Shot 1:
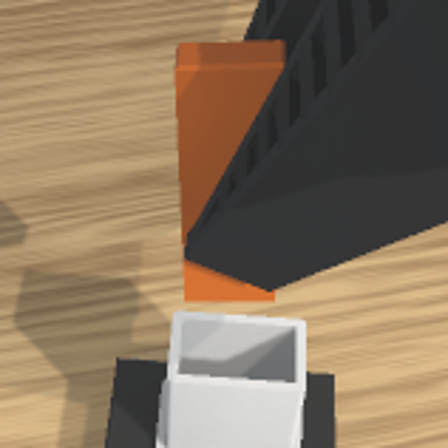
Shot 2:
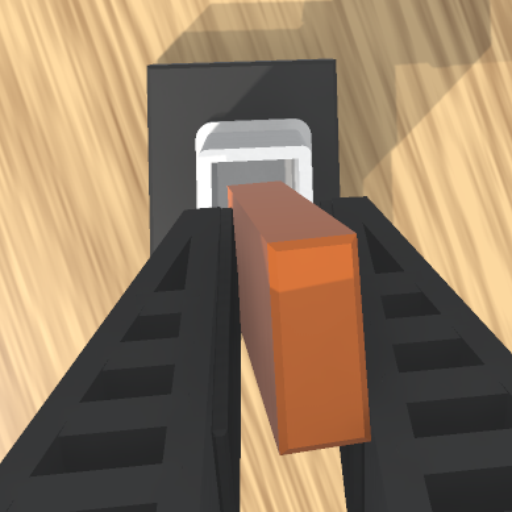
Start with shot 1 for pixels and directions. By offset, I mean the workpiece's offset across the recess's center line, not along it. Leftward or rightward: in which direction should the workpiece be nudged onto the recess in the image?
Rightward

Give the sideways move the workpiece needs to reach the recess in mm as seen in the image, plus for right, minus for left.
+2.8 mm

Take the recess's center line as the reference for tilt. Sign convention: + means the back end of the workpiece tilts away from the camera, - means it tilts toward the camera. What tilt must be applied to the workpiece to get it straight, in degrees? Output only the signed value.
-5

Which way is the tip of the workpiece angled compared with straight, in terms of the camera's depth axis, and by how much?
Toward the camera, 5°

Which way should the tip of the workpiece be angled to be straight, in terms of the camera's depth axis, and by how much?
Away from the camera, 5°

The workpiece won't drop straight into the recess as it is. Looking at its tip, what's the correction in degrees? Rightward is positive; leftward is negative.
-4°

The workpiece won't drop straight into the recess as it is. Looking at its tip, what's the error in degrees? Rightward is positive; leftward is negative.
+4°

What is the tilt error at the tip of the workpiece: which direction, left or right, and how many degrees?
Right, 4°

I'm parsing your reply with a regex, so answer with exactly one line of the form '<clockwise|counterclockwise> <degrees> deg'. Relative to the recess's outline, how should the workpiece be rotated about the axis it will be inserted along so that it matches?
clockwise 2 deg
